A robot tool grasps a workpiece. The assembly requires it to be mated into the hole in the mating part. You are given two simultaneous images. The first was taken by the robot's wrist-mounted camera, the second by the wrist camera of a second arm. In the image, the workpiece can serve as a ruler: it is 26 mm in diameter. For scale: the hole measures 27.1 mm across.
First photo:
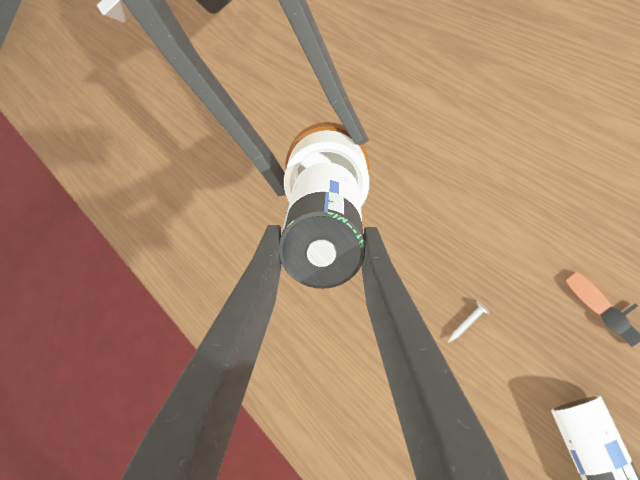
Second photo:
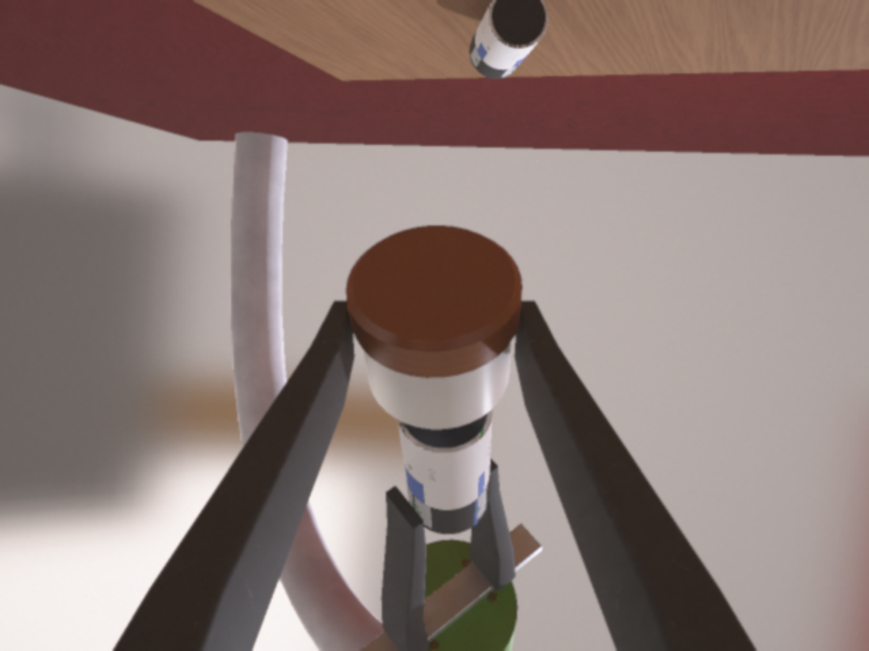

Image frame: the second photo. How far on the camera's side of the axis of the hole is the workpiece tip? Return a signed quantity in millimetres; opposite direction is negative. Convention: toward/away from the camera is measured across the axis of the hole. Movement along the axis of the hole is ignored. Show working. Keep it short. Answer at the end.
The second photo: leading end at (444, 411), hole at (438, 370)
The first photo: leading end at (325, 194), hole at (326, 184)
Let g be the gap along the axis, d the offset away from the second photo's camera, and s the offset to the right in the second photo
s ≈ 1.0 mm
In the second photo it looks 11.2 mm out along the axis: 0.61 g - 0.79 d = 11.2
In the first photo it looks 3.9 mm out along the axis: 0.33 g + 0.76 d - 0.56 s = 3.9
Solving: g = 16.6 mm, d = -1.3 mm
Final answer: +1.3

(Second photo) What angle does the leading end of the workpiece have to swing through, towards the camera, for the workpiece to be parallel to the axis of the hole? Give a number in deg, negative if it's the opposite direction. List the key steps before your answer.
Leading end at (444, 411)
50 mm back along its center line: (448, 497)
If it were straight, that would be at (448, 496)
The difference has a component of 0.6 px towards the camera
At about 2.8 px/mm, that's 0.6 / 2.8 = 0.2 mm
Its back end leans asin(0.2 / 50) = 0° that way
Final answer: 0

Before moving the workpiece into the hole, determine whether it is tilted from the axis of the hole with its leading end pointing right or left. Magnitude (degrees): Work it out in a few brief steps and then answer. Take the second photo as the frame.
Leading end at (444, 411)
50 mm back along its center line: (448, 497)
If it were straight, that would be at (448, 496)
The difference has a component of 0.7 px left
At about 3.05 px/mm, that's 0.7 / 3.05 = 0.2 mm
Its back end leans asin(0.2 / 50) = 0° that way
Final answer: 0 deg
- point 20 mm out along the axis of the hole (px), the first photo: (325, 201)
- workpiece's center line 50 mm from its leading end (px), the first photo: (321, 252)
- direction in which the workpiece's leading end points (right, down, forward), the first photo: [0.04, -0.43, 0.90]
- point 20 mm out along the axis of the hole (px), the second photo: (441, 414)
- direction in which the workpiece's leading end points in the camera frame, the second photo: [-0.04, -0.66, -0.75]
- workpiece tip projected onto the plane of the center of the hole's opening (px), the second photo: (442, 374)
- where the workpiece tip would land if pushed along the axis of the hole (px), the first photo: (326, 180)
